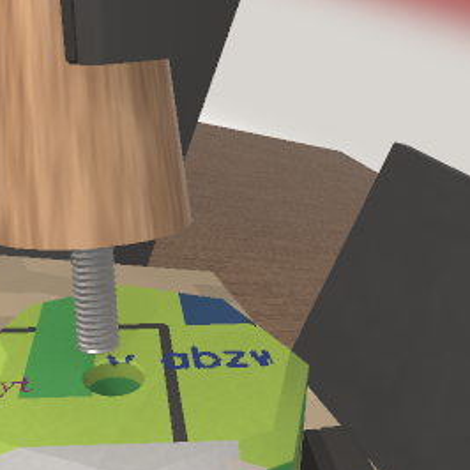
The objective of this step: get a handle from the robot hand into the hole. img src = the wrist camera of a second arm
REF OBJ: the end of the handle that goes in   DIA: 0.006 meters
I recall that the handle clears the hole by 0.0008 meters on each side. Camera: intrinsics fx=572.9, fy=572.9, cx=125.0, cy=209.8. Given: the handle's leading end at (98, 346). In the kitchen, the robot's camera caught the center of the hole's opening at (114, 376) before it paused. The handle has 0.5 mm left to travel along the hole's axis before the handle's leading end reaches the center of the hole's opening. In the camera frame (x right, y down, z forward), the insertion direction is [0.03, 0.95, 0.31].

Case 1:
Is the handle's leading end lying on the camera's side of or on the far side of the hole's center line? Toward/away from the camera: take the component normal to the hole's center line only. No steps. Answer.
Far side
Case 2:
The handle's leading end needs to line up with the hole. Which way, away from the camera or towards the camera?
Towards
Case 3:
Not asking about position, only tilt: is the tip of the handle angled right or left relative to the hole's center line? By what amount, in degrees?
Right, 1 degree
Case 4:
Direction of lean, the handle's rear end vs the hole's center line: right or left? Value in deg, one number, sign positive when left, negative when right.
1
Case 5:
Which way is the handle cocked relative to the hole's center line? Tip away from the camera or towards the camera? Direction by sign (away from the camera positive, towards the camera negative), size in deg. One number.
-8
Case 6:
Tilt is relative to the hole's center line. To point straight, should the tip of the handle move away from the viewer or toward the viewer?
away
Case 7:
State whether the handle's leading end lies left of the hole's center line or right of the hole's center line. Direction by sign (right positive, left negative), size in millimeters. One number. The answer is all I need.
-1.9
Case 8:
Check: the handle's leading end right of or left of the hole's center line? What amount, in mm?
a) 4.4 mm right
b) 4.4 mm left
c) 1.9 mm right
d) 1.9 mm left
d
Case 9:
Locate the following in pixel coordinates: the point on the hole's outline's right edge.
(143, 374)
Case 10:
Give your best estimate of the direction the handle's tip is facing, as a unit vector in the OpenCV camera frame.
[0.06, 0.98, 0.17]
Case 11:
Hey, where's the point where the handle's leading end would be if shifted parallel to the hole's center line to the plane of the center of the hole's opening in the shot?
(98, 349)
